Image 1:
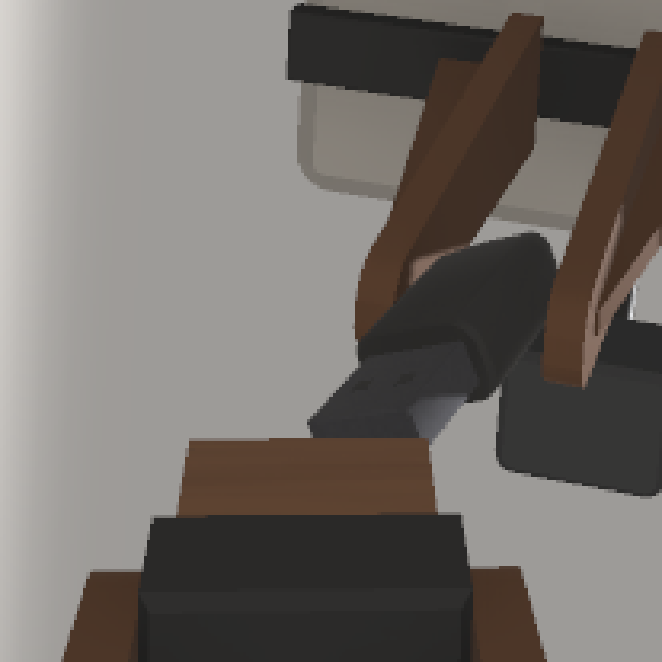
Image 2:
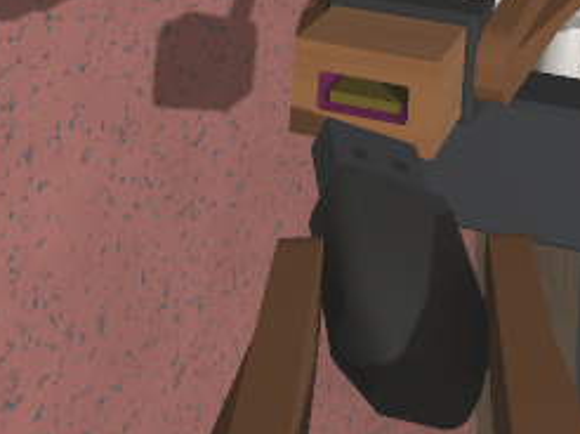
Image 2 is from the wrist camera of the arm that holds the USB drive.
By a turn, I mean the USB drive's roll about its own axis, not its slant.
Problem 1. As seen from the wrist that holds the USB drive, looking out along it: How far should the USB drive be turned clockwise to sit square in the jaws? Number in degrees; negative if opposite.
-27
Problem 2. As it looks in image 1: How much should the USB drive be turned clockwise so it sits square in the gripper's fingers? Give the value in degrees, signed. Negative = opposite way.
27
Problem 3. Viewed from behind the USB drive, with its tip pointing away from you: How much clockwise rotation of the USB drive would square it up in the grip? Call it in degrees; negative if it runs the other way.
-27
